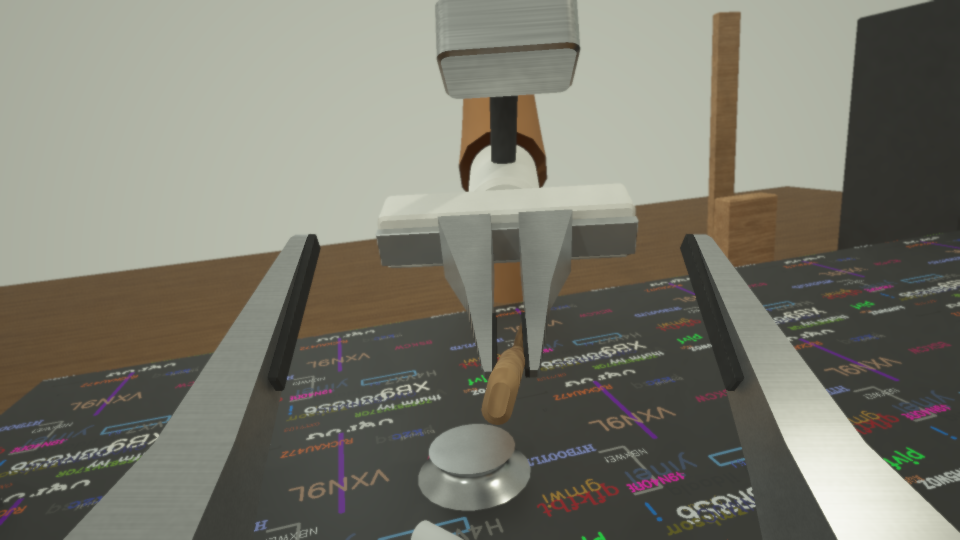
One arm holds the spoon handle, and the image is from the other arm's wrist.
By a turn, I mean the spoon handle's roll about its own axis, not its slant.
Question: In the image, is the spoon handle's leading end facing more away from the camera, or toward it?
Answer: Toward
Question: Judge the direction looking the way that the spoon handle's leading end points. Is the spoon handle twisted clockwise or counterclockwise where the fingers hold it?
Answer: Counterclockwise
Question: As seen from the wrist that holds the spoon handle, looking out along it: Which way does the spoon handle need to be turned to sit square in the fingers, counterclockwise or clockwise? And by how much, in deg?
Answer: Clockwise, 17°
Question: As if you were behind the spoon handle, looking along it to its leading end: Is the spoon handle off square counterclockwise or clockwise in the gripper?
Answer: Counterclockwise
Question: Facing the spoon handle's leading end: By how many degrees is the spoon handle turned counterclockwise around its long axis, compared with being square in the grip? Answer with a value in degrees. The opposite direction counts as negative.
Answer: -17
